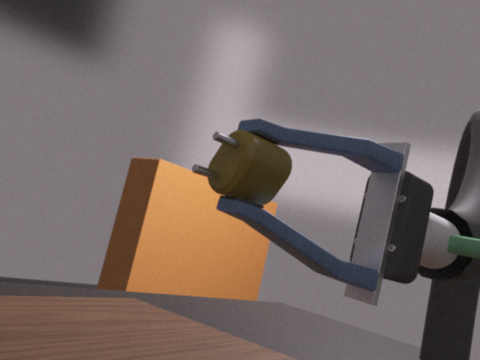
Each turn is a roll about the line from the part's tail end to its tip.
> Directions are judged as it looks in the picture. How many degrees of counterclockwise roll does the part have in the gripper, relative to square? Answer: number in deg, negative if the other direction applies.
-30
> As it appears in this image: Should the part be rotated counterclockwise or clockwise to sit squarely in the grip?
counterclockwise
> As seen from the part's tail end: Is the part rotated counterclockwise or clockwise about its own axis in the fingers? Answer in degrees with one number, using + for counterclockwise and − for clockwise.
30
